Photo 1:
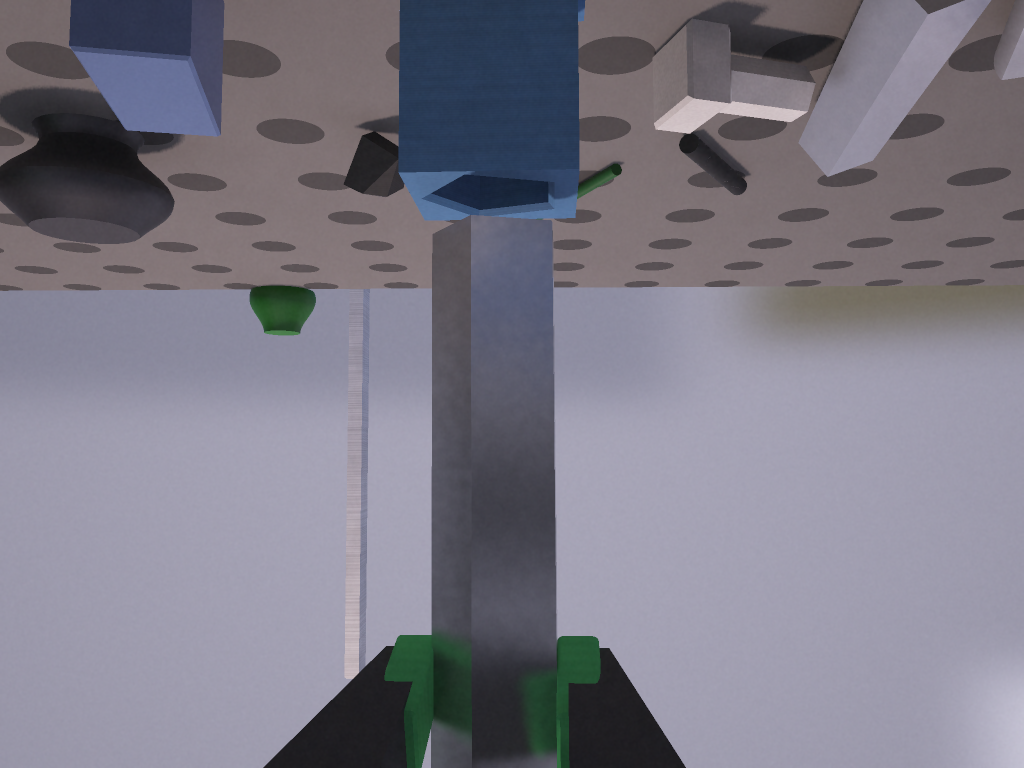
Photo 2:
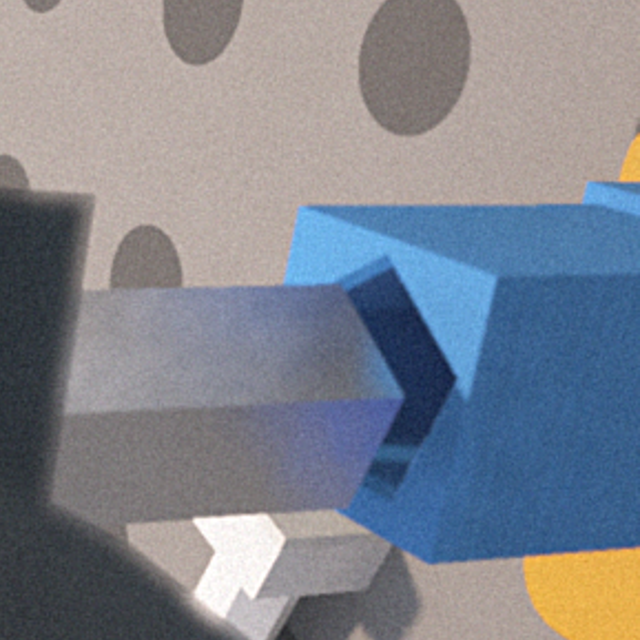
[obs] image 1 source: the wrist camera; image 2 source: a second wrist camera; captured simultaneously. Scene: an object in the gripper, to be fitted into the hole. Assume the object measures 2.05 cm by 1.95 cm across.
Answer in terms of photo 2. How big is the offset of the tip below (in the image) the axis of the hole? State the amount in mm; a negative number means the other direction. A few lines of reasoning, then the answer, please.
Tip at (318, 395), hole at (361, 377)
Gap along the axis ≈ 6.6 mm
Pushed straight in, it lands at (376, 393)
Its miss has a component of 16.7 px down in the image
Scale that way ≈ 10.64 px/mm
Offset = 16.7 / 10.64 = 1.6 mm
So: 1.6
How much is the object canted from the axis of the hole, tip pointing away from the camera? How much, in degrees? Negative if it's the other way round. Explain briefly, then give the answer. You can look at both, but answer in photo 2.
If it were straight, the object would be seen about 50° from end-on
It's seen about 50° from end-on
Its rear end leans 50 - 50 = 0°
So: 0
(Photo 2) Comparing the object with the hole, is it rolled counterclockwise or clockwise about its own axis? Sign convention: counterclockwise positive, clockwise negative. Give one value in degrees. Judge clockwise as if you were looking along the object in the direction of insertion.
1
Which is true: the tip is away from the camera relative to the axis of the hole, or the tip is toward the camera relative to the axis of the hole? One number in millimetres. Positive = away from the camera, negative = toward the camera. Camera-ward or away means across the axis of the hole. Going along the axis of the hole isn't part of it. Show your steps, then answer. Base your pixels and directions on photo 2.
Photo 2: tip at (318, 395), hole at (361, 377)
Photo 1: tip at (498, 232), hole at (494, 197)
Let g be the gap along the axis, d the offset away from photo 2's camera, and s the offset downward in photo 2
s ≈ 1.6 mm
In photo 2 it looks 3.7 mm out along the axis: 0.75 g + 0.66 d = 3.7
In photo 1 it looks 5.5 mm out along the axis: 0.95 g + 0.27 d - 0.12 s = 5.5
Solving: g = 6.5 mm, d = -1.8 mm
So: -1.8
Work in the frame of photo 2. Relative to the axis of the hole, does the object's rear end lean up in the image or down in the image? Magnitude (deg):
0°
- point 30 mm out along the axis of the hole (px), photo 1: (494, 379)
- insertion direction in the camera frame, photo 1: [0.00, -1.00, 0.08]
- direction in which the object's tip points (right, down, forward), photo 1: [-0.01, -1.00, 0.09]
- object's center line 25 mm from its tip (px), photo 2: (83, 407)
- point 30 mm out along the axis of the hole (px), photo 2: (85, 388)
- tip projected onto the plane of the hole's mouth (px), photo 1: (498, 192)
